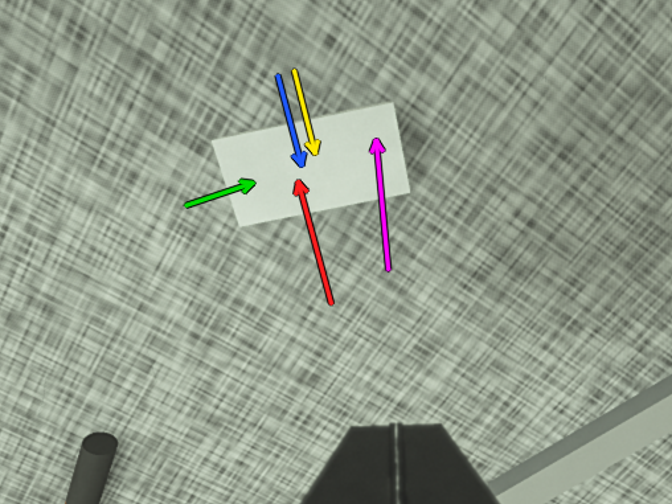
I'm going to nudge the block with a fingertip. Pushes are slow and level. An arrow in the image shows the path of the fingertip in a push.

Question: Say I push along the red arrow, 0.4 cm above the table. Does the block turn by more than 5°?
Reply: Yes.
